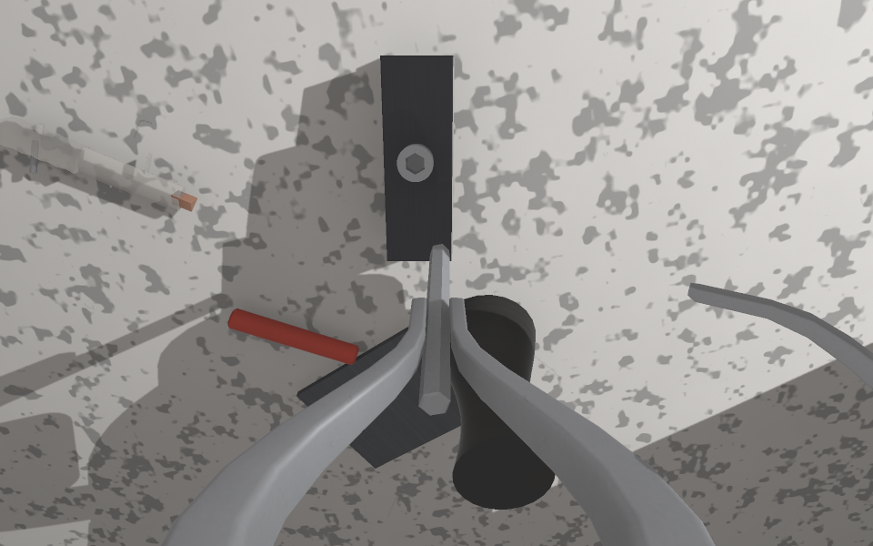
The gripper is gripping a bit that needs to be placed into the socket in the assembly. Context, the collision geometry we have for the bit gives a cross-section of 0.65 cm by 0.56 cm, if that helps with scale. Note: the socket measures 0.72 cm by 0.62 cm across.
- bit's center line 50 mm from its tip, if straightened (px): [438, 310]
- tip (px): [439, 251]
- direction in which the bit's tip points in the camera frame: [0.02, -0.45, 0.89]
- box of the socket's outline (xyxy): [405, 153, 424, 174]

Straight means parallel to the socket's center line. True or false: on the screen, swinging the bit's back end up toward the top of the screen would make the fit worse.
False

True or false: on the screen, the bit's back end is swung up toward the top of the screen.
False
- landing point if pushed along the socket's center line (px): [439, 242]

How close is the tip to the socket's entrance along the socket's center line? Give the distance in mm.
Unclear when looking along the axis: about 2 to 19 mm. A side view would settle it.

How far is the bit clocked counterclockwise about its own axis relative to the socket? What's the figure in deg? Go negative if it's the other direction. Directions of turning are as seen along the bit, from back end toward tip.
-17
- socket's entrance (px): [415, 163]

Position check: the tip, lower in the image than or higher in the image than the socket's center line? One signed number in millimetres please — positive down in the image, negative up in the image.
+27.2
